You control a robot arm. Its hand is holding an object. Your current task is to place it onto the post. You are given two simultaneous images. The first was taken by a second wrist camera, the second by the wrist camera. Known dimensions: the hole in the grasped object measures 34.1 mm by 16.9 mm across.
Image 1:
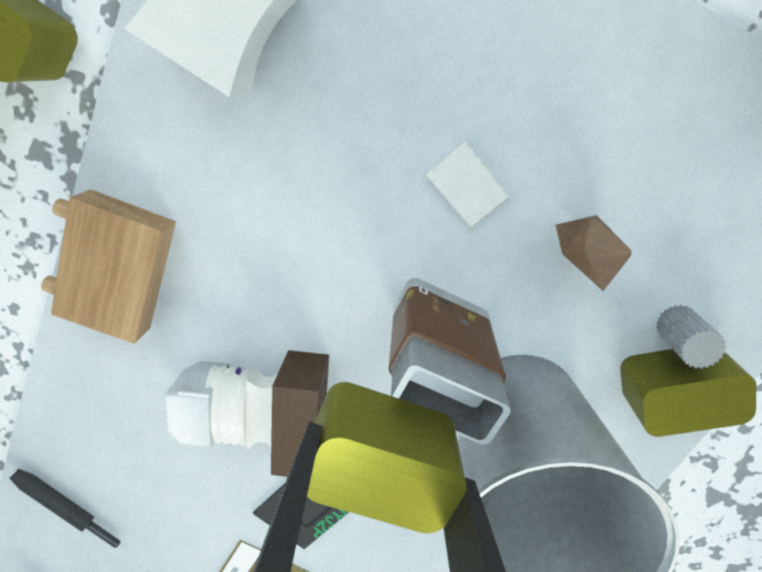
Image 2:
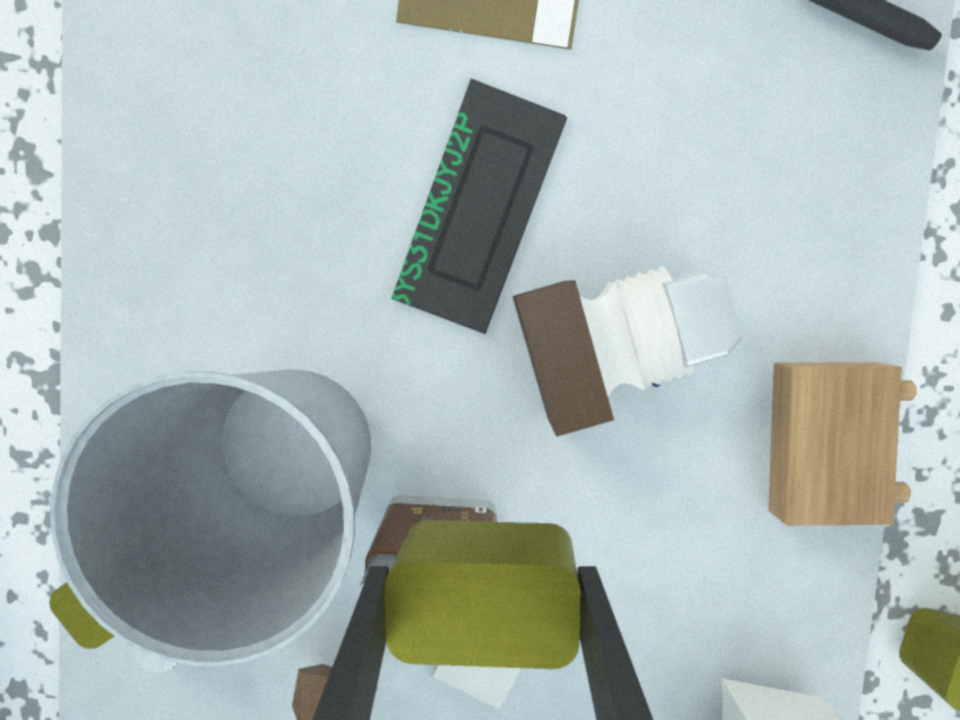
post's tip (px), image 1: [450, 406]
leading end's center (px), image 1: [384, 426]
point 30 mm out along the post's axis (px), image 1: [457, 480]
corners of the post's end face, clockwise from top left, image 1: [411, 363], [513, 408], [487, 446], [387, 404]
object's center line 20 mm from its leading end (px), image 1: [385, 475]
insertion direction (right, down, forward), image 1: [0.05, -0.38, 0.93]
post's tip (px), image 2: [425, 616]
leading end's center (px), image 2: [488, 565]
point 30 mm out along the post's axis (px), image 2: [412, 690]
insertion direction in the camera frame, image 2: [0.00, -0.10, 0.99]
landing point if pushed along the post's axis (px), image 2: [488, 563]
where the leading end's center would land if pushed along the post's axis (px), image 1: [384, 423]

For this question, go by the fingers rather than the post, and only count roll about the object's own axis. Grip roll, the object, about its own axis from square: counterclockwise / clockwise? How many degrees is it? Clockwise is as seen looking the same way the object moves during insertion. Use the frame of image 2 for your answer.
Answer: 0 deg

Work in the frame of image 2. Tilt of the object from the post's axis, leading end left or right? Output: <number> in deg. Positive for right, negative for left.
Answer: 4

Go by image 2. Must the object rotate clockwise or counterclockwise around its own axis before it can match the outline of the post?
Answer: clockwise

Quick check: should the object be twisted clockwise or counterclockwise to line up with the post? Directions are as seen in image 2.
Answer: clockwise

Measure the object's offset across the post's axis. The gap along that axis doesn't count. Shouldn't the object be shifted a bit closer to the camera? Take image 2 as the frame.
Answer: No

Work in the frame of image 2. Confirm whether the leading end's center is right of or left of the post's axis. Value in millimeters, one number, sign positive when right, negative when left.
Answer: 14

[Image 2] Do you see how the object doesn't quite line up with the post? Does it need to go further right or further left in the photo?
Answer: It needs to go further left.

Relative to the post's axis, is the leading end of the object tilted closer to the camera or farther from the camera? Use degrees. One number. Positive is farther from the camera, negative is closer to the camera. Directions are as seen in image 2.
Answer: -1
